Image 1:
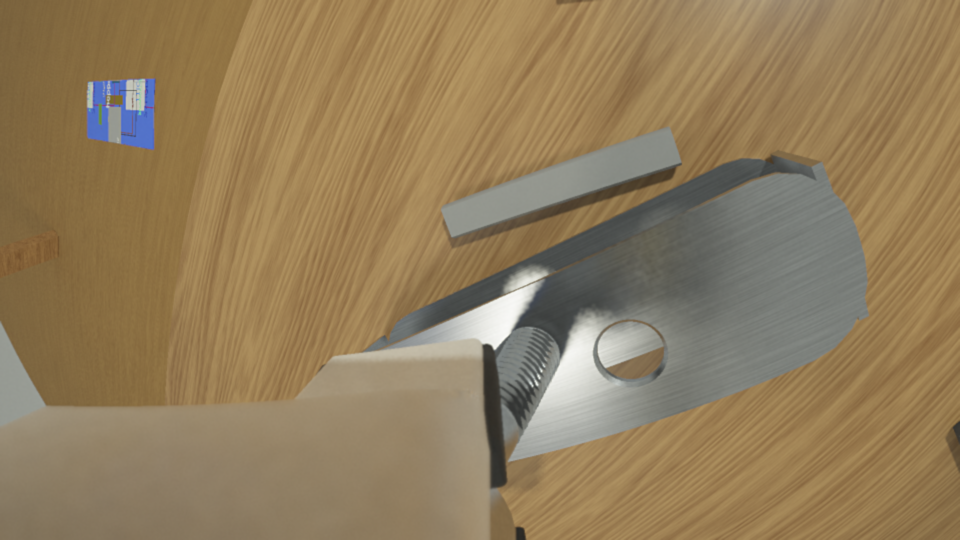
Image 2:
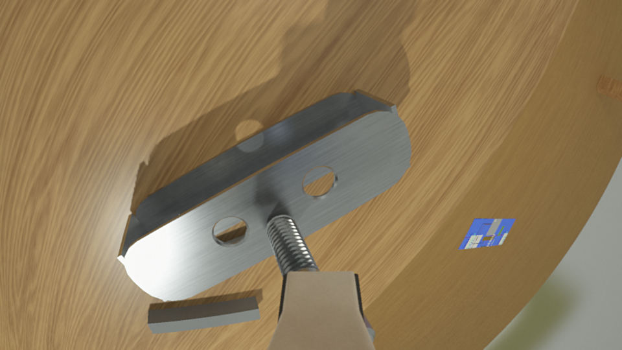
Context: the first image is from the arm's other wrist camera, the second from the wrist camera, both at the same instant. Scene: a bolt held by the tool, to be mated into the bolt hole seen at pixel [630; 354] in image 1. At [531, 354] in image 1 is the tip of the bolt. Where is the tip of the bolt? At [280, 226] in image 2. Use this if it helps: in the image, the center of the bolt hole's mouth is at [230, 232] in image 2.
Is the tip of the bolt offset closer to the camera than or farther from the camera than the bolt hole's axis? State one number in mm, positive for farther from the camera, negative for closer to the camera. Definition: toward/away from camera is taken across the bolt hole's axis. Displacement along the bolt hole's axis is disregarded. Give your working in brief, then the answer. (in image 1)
Image 1: tip at [531, 354], bolt hole at [630, 354]
Image 2: tip at [280, 226], bolt hole at [230, 232]
Let g be the gap along the axis, d the offset away from image 1's camera, and s the offset to the right in image 1
s ≈ -23.8 mm
In image 1 it looks 3.3 mm out along the axis: 0.46 g + 0.86 d + 0.19 s = 3.3
In image 2 it looks 1.9 mm out along the axis: 0.6 g - 0.74 d - 0.29 s = 1.9
Solving: g = 1.7 mm, d = 8.2 mm
Answer: +8.2
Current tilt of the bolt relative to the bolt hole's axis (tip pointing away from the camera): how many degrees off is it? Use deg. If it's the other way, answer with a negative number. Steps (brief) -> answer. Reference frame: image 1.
If it were straight, the bolt would be seen about 31° from end-on
It's seen about 28° from end-on
Its tail end leans 31 - 28 = 3° closer to the camera, so its tip points farther from the camera
Answer: +3
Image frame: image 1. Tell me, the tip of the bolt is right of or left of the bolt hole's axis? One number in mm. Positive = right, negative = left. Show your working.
Tip at [531, 354], bolt hole at [630, 354]
Gap along the axis ≈ 1.8 mm
Pushed straight in, it lands at [532, 351]
Its miss has a component of 93.3 px left
Scale that way ≈ 3.91 px/mm
Offset = 93.3 / 3.91 = 23.9 mm
Answer: -23.9
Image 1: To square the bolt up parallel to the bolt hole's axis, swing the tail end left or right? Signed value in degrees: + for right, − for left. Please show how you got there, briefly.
Tip at [531, 354]
20 mm back along its center line: [507, 389]
If it were straight, that would be at [508, 395]
The difference has a component of 2.6 px left
At about 4.51 px/mm, that's 2.6 / 4.51 = 0.6 mm
Its tail end leans asin(0.6 / 20) = 2° that way, so its tip points right
Answer: +2
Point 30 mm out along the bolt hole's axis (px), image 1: [619, 425]
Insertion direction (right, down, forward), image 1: [0.35, -0.28, 0.89]
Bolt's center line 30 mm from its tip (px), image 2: [298, 269]
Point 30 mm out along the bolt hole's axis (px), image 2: [239, 274]
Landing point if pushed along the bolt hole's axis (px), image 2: [279, 224]
